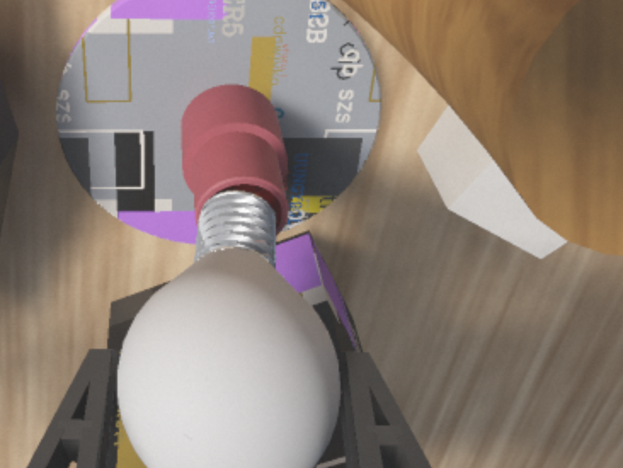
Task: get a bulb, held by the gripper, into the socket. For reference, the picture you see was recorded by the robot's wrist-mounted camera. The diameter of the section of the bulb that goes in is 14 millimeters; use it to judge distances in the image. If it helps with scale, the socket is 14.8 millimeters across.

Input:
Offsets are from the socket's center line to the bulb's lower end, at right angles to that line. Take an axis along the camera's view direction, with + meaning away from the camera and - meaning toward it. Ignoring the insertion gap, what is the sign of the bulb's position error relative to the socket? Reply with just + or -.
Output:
-

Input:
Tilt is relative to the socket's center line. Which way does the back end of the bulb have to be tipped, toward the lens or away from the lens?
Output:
Toward the lens

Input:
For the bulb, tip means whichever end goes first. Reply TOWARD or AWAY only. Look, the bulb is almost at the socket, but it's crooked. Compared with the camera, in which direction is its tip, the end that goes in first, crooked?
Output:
TOWARD

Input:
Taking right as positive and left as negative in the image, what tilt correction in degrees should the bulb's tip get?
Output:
-8°

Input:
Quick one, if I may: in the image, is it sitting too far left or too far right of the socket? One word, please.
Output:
left

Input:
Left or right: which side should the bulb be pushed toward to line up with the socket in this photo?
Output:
right
